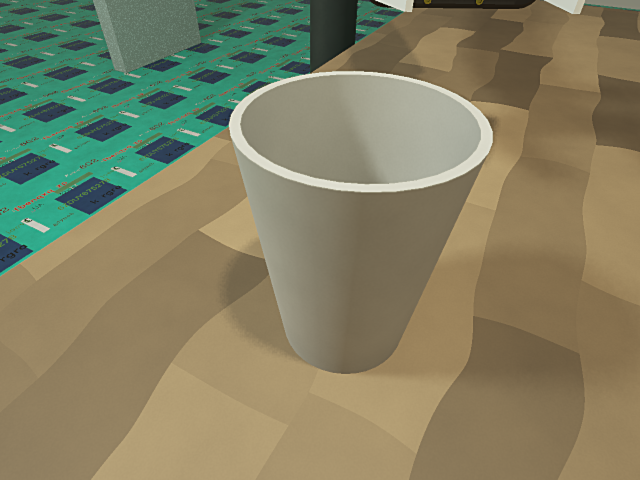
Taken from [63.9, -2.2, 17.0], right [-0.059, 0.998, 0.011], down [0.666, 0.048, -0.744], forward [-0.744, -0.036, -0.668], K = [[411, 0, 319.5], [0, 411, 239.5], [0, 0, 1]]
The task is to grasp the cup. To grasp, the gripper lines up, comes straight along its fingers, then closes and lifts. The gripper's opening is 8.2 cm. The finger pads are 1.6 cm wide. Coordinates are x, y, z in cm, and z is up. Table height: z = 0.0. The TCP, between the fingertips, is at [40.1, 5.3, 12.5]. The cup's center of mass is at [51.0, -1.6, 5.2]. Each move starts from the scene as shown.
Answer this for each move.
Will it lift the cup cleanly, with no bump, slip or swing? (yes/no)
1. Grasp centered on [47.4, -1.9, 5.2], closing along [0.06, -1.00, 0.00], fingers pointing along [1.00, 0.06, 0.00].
no
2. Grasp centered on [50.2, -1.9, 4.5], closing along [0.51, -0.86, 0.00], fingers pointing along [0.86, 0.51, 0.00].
yes
